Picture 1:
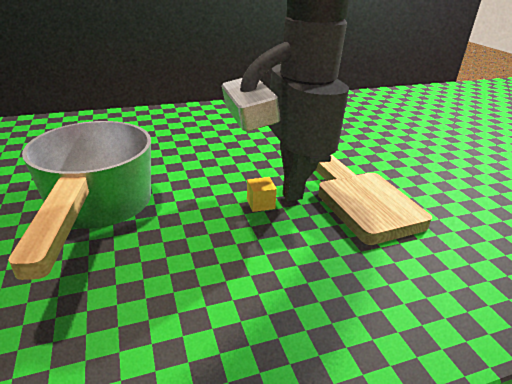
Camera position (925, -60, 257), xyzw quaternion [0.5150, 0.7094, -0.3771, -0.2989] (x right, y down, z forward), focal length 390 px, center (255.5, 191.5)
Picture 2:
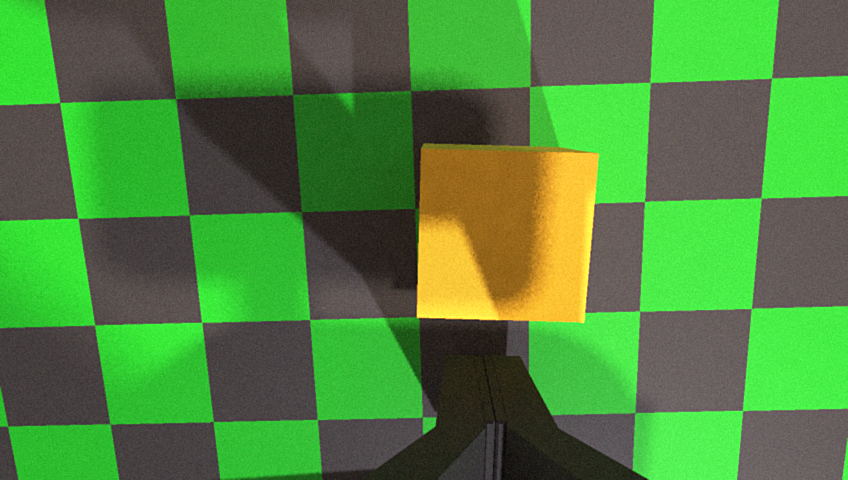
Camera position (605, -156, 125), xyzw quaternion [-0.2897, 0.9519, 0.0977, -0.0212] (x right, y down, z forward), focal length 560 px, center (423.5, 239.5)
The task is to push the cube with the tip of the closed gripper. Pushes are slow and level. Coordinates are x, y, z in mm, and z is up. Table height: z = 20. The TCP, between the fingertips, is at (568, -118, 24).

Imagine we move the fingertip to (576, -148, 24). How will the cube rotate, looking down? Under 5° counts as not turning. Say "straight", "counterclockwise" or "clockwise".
counterclockwise

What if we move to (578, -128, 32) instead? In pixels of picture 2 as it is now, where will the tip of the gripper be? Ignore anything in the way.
(471, 348)

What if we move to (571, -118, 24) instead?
(471, 393)

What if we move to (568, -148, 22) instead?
(569, 275)
